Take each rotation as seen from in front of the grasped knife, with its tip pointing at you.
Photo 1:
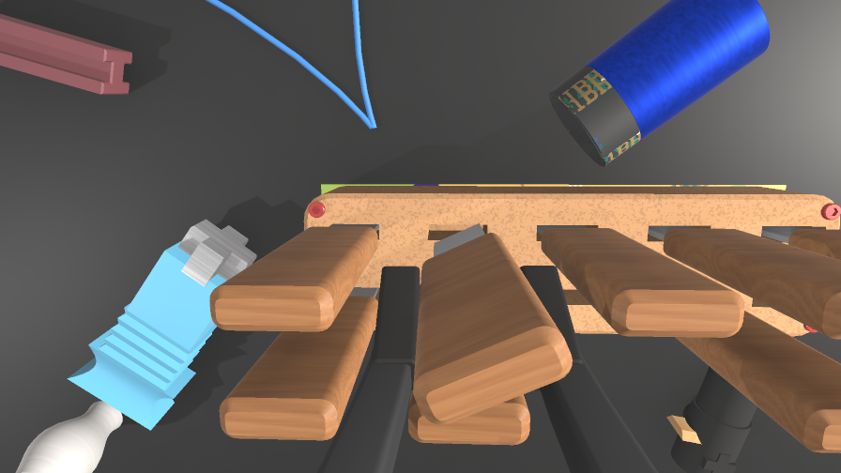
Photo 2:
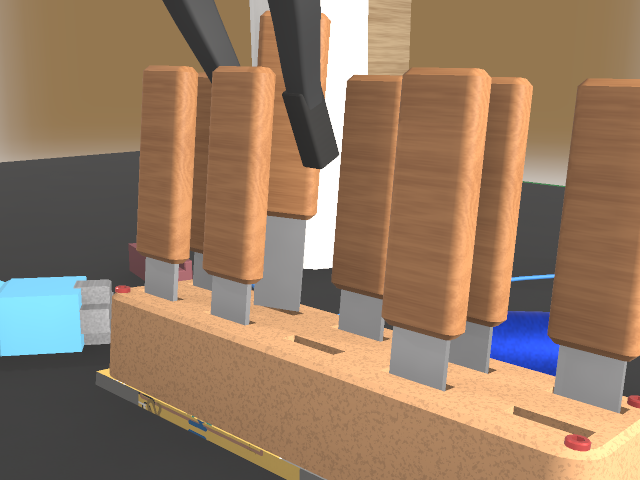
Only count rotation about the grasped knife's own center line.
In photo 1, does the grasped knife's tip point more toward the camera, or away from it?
Away
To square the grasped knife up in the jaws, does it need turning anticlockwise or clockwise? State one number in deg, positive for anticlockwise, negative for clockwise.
+24
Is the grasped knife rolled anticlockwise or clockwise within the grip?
Clockwise
